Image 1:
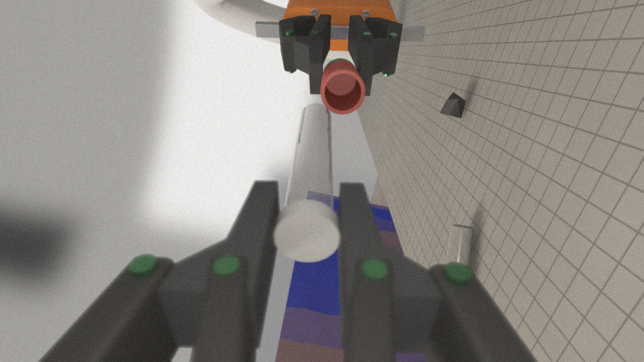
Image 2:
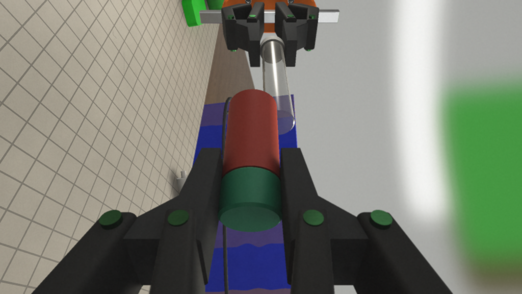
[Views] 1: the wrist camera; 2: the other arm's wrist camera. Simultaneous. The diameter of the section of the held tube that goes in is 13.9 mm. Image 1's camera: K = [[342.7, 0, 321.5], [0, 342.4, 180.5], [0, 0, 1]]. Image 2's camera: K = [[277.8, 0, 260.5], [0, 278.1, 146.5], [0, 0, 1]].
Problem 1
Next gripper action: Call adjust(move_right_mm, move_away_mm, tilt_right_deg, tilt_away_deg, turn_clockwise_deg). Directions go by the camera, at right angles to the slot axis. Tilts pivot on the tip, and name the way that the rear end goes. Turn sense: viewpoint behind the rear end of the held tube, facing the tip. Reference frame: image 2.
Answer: adjust(-11.5, -11.5, 1, -8, 0)
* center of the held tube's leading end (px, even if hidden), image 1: x=315, y=117
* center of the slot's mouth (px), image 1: x=342, y=92
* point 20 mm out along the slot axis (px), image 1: x=344, y=102
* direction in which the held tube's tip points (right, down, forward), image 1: [0.01, -0.54, 0.84]
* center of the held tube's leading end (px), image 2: x=279, y=124
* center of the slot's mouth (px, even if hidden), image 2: x=253, y=107
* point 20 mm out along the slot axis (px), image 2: x=253, y=77
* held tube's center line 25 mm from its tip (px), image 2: x=276, y=94
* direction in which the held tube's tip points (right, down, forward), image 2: [0.01, 0.68, -0.73]
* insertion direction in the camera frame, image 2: [0.00, 0.77, -0.63]
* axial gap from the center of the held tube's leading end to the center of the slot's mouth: 1.0 mm
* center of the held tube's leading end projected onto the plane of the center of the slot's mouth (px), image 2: x=279, y=125
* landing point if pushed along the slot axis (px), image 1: x=315, y=116
